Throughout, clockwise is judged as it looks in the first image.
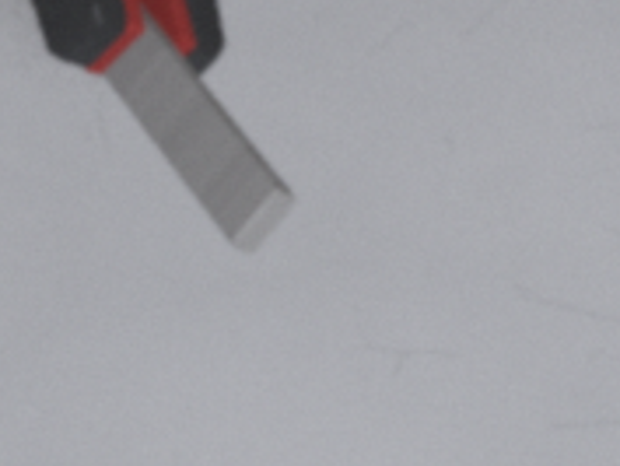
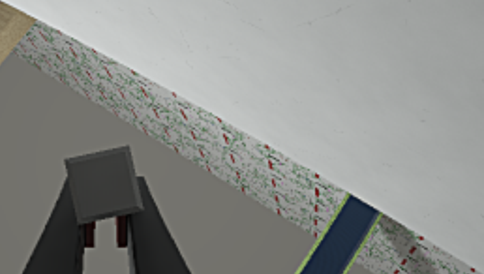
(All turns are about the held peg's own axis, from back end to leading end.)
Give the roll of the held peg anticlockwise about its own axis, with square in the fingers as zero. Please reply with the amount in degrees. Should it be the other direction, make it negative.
-11.9
